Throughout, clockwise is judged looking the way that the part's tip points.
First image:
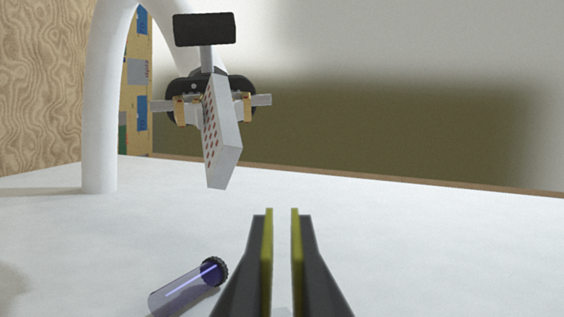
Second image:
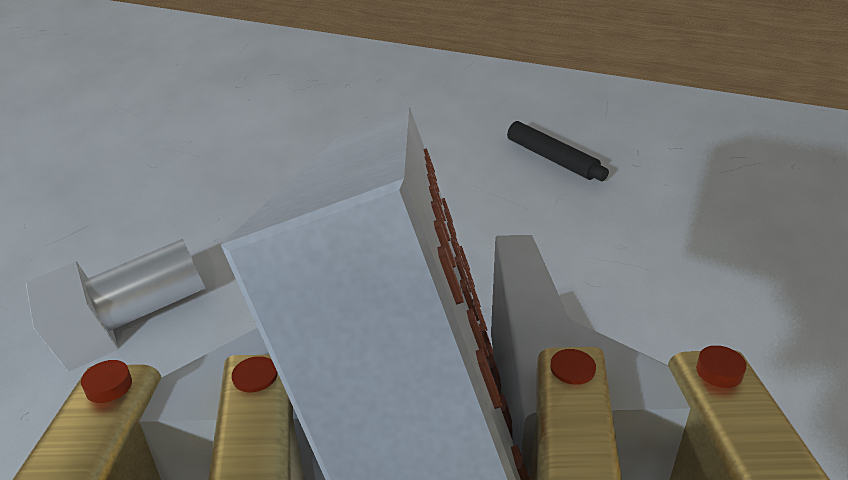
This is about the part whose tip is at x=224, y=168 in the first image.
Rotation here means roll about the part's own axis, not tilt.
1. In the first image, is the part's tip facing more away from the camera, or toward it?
Toward
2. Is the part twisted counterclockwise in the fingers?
Yes
